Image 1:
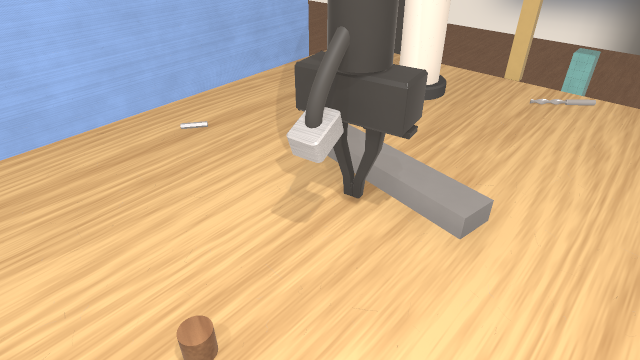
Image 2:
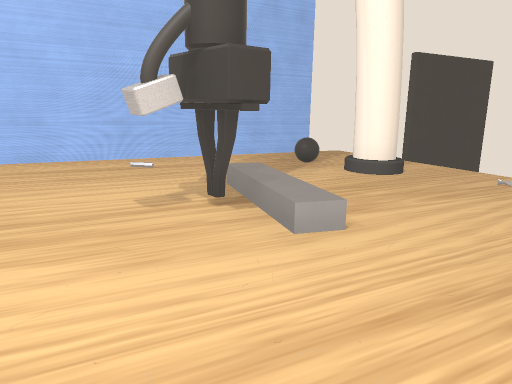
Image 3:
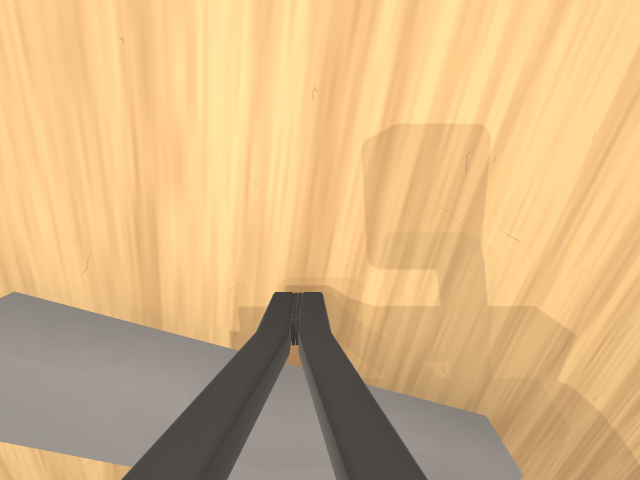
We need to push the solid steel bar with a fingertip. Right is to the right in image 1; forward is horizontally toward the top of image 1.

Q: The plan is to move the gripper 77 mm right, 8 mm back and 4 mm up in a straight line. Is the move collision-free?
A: No.
